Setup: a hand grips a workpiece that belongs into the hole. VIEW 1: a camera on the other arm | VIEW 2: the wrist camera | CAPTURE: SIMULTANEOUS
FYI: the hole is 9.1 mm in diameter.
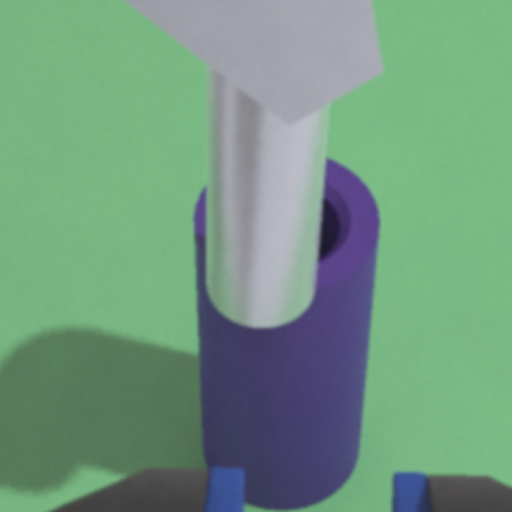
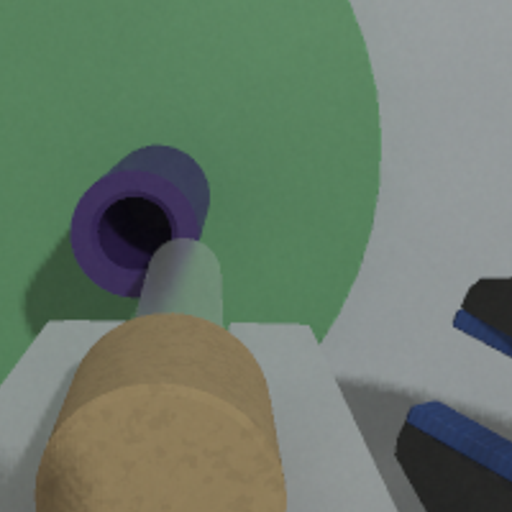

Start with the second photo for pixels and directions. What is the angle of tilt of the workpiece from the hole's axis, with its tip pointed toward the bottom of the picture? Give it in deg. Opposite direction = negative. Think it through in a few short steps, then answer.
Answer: Tip at (184, 273)
50 mm back along its center line: (170, 399)
If it were straight, that would be at (145, 399)
The difference has a component of 0.9 px toward the top of the picture
At about 12.04 px/mm, that's 0.9 / 12.04 = 0.1 mm
Its rear end leans asin(0.1 / 50) = 0° that way
Final answer: 0
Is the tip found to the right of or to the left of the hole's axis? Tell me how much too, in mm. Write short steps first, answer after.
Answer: Tip at (184, 273), hole at (133, 234)
Gap along the axis ≈ 0.3 mm
Pushed straight in, it lands at (184, 272)
Its miss has a component of 50.2 px to the right
Scale that way ≈ 8.18 px/mm
Offset = 50.2 / 8.18 = 6.1 mm
Final answer: right, 6.1 mm
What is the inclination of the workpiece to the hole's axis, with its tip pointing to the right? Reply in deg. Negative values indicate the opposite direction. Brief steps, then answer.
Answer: Tip at (184, 273)
50 mm back along its center line: (170, 399)
If it were straight, that would be at (145, 399)
The difference has a component of 25.8 px to the right
At about 12.68 px/mm, that's 25.8 / 12.68 = 2.0 mm
Its rear end leans asin(2.0 / 50) = 2° that way, so its tip points to the left
Final answer: -2
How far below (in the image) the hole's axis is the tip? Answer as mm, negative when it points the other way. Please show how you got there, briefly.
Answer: Tip at (184, 273), hole at (133, 234)
Gap along the axis ≈ 0.3 mm
Pushed straight in, it lands at (184, 272)
Its miss has a component of 37.9 px toward the bottom of the picture
Scale that way ≈ 8.08 px/mm
Offset = 37.9 / 8.08 = 4.7 mm
Final answer: 4.7
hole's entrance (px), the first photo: (287, 219)
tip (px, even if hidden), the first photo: (261, 286)
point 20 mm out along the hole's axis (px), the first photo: (291, 48)
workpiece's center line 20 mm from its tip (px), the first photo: (266, 125)
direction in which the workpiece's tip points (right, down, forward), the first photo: [-0.06, 0.55, 0.83]
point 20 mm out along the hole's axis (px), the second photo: (113, 266)
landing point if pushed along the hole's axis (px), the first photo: (261, 288)
